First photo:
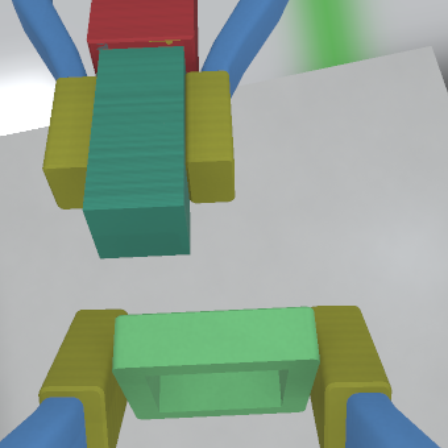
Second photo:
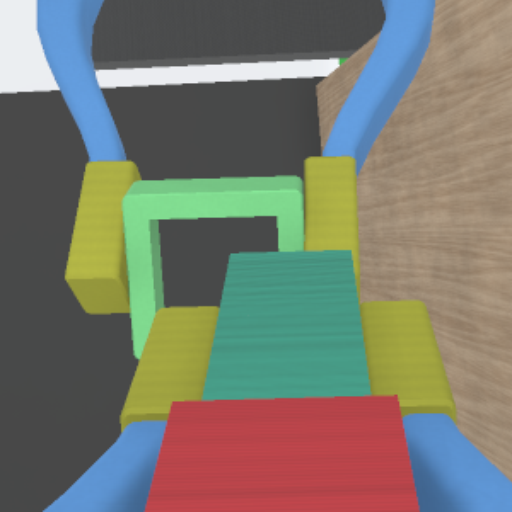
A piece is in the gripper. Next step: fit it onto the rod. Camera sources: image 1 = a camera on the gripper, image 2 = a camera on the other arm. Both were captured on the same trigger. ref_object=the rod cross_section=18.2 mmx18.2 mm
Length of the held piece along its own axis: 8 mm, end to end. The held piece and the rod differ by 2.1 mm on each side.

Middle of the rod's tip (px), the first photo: (139, 233)
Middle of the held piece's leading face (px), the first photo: (217, 343)
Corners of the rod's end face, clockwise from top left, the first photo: (82, 210), (184, 205), (190, 254), (99, 258)
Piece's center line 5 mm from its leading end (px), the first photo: (218, 372)
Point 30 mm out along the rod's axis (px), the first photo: (132, 393)
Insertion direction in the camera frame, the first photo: [-0.04, -0.80, 0.60]
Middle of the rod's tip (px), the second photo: (292, 306)
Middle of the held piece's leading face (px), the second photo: (216, 277)
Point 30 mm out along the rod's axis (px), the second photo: (294, 230)
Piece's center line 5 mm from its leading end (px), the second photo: (219, 266)
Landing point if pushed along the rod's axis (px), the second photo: (203, 336)
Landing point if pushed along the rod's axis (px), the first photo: (213, 242)
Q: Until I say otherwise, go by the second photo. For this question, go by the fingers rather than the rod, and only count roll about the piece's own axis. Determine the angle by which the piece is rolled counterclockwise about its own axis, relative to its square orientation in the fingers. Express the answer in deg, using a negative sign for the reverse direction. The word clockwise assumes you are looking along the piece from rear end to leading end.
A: 0
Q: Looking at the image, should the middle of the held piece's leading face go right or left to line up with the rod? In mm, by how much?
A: Right, 13.1 mm
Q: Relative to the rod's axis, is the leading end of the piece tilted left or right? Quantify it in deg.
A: 0 deg
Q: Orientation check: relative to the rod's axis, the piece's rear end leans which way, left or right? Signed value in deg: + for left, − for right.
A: 0
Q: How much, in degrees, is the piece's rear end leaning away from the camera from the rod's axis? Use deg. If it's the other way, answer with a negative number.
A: 2
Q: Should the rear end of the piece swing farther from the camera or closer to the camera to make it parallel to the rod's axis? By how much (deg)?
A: Closer, 2 deg
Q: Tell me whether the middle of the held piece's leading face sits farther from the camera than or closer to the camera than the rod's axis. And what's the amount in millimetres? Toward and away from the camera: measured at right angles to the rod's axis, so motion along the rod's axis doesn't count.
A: Farther, 6.8 mm
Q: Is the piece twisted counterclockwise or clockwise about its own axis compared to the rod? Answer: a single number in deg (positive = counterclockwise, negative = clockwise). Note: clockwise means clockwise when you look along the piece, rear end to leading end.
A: 0
